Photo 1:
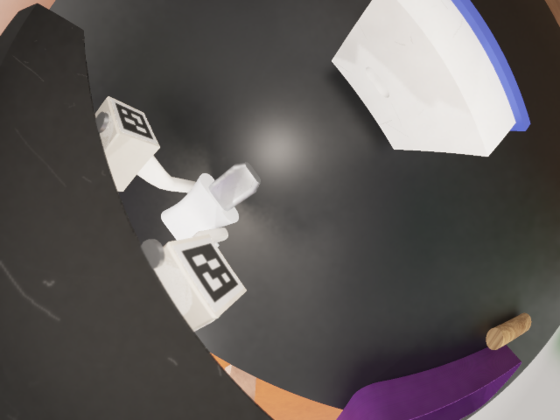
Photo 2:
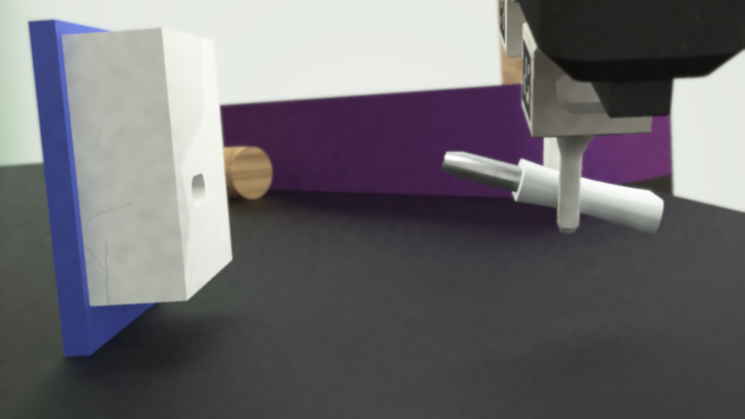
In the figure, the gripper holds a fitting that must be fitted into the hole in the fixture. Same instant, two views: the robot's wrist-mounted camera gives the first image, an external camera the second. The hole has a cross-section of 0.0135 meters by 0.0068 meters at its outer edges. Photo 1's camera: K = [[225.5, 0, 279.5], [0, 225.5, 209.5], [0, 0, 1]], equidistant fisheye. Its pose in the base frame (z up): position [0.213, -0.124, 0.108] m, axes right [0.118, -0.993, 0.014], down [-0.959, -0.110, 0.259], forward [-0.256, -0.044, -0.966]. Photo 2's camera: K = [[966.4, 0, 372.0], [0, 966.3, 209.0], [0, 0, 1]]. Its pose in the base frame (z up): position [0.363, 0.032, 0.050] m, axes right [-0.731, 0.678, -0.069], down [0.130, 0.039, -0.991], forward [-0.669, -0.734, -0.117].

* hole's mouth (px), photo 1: (377, 82)
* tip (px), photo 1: (253, 172)
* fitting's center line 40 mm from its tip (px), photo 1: (186, 224)
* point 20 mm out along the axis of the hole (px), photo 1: (337, 109)
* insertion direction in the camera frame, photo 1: [0.79, -0.60, -0.15]
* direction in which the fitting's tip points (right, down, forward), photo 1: [0.78, -0.46, -0.43]
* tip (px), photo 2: (444, 160)
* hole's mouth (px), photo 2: (198, 189)
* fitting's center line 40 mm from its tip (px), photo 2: (619, 204)
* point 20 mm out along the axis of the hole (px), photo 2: (286, 183)
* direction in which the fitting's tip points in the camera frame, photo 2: [-0.97, -0.25, 0.05]
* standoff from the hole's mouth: 56 mm
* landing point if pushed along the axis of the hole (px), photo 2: (197, 176)
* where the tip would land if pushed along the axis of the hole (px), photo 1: (380, 80)
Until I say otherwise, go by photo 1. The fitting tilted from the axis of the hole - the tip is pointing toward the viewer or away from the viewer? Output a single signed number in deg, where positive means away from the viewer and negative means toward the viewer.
-18
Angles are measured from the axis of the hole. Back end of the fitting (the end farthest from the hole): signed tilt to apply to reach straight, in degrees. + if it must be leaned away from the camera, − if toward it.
-18°
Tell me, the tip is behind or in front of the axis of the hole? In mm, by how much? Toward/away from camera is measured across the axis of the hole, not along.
in front, 3 mm
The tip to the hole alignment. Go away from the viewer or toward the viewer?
away
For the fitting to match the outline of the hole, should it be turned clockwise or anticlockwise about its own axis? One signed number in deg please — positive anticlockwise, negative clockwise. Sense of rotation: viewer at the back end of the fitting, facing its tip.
-2
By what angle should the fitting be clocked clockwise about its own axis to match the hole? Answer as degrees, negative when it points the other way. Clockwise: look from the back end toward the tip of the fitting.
2
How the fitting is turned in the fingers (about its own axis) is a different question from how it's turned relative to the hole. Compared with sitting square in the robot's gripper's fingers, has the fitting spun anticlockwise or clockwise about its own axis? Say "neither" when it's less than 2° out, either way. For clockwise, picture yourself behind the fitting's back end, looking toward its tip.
clockwise
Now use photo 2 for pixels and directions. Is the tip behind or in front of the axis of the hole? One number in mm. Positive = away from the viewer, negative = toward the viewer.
0
